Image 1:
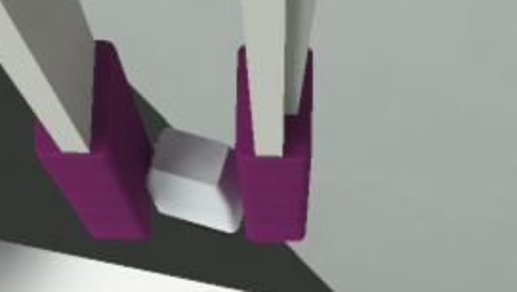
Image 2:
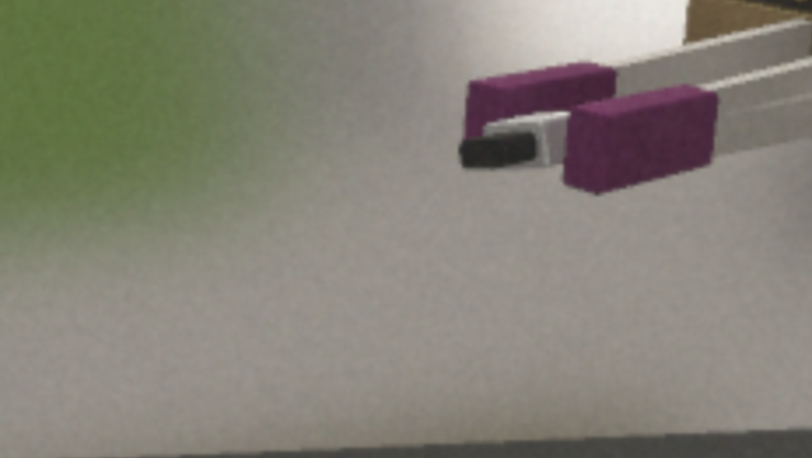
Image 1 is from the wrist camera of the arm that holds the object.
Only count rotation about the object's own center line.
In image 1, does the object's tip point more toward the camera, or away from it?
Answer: Away
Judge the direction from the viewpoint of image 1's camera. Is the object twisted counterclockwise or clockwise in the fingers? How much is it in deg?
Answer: Clockwise, 16 deg
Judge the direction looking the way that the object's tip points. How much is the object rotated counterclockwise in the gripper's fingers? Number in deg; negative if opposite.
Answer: -16
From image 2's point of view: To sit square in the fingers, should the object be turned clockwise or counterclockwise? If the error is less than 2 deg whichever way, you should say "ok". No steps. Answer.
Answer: Clockwise
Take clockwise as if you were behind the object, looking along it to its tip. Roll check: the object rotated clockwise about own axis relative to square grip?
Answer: Yes
